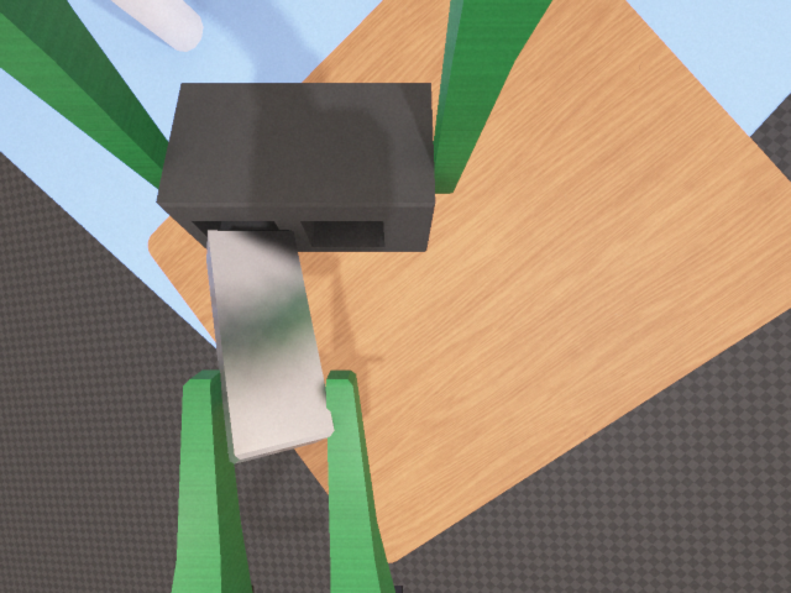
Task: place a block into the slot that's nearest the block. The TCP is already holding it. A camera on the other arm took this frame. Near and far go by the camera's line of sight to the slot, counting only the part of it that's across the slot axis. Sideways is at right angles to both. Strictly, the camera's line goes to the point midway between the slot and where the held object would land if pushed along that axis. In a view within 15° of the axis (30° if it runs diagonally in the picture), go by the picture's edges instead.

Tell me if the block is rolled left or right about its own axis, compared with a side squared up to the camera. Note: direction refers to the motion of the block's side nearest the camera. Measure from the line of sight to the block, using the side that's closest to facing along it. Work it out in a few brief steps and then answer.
Across its tip, its midline runs from (210, 243) to (284, 242)
Square to the camera, that would run from (211, 246) to (284, 239)
So it's rolled about 10° right
Final answer: right
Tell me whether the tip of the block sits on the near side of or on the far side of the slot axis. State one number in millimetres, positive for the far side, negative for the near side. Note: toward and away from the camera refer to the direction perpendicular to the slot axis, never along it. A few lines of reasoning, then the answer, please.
Tip at (249, 243), slot at (244, 235)
Gap along the axis ≈ 3.2 mm
Pushed straight in, it lands at (250, 232)
Its miss has a component of 3.6 px to the near side
Scale that way ≈ 1.51 px/mm
Offset = 3.6 / 1.51 = 2.4 mm
Final answer: -2.4
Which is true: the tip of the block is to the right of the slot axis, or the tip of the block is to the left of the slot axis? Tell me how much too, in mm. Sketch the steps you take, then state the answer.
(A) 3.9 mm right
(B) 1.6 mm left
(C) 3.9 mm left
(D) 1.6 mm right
Tip at (249, 243), slot at (244, 235)
Gap along the axis ≈ 3.2 mm
Pushed straight in, it lands at (250, 232)
Its miss has a component of 6.0 px right
Scale that way ≈ 3.82 px/mm
Offset = 6.0 / 3.82 = 1.6 mm
Final answer: D
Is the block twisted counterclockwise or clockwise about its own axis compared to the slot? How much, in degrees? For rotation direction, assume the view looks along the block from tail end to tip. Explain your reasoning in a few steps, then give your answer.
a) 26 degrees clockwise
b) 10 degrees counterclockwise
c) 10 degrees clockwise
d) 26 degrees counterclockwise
Across its tip, its midline runs from (210, 243) to (284, 242)
Matched to the slot, that would run from (214, 251) to (283, 235)
So it's rolled about 26° clockwise
Final answer: a
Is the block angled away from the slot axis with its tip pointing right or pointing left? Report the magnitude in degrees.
13 degrees left
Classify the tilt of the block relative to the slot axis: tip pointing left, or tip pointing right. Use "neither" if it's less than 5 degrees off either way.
left
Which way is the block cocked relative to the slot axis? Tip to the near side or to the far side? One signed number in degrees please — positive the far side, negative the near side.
8
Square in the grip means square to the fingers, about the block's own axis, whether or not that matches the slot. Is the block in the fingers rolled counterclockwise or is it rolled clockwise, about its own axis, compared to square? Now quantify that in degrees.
26 degrees clockwise
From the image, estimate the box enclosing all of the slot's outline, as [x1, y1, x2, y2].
[191, 221, 290, 247]
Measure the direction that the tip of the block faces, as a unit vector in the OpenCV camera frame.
[-0.26, -0.91, 0.33]
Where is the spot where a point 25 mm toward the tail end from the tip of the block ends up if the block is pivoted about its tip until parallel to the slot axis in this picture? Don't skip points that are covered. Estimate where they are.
(238, 331)
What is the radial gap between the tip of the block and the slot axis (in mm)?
2.9
